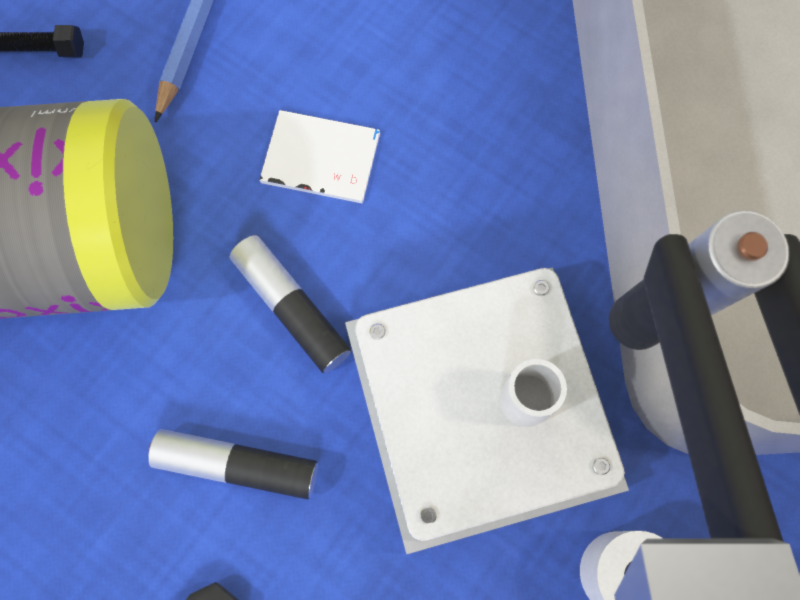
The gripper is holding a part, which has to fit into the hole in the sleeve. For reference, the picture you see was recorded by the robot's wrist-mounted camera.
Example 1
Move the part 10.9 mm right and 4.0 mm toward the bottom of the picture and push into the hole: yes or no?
No. That move goes the wrong way. Tilt the part's tail end 3.0° left and 2.2° toward the top of the picture, pivoting on its tip. Shift the part 10.9 mm left and 4.0 mm toward the bottom of the picture. Then guide it straight in.
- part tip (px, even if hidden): [636, 321]
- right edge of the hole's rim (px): [561, 387]
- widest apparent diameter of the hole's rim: 48 px
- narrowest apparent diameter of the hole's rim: 45 px
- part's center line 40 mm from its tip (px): [736, 257]
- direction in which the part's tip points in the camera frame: [-0.05, 0.23, 0.97]

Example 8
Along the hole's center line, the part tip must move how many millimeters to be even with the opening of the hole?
Unclear when looking along the axis: probably 30 to 50 mm. A side view would help.
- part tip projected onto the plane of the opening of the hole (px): [583, 370]
